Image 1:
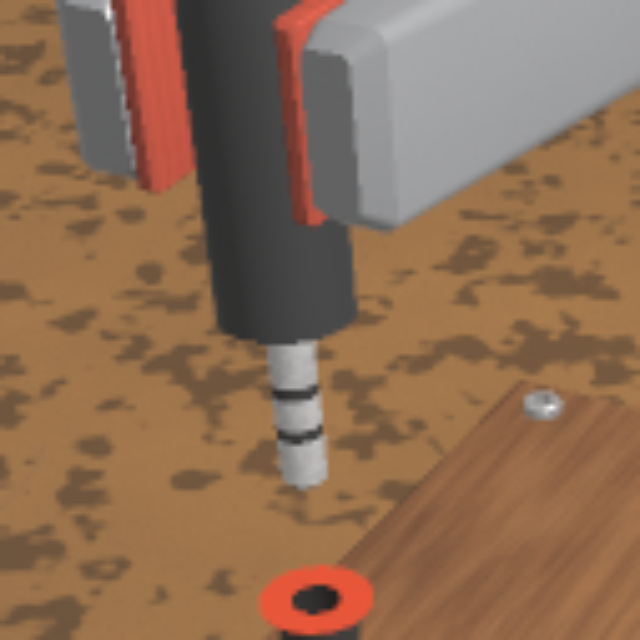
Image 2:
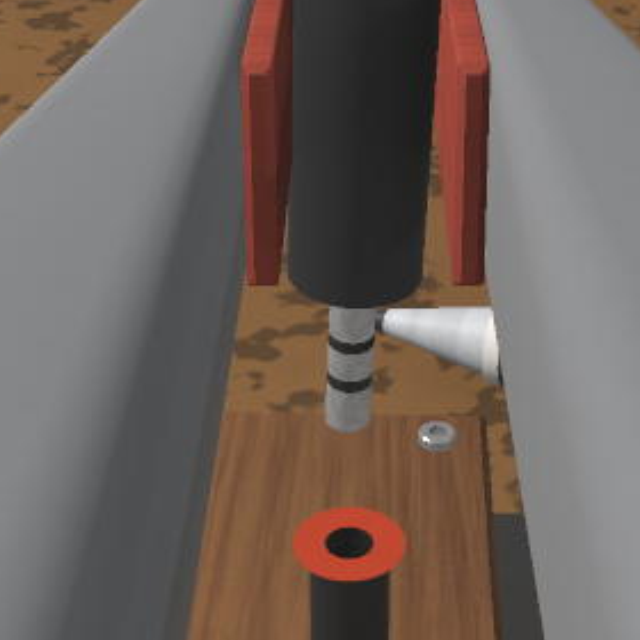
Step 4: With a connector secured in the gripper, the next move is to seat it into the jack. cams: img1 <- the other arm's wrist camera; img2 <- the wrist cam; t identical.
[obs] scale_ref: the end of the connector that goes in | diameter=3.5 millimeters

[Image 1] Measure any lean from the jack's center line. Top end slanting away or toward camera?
away
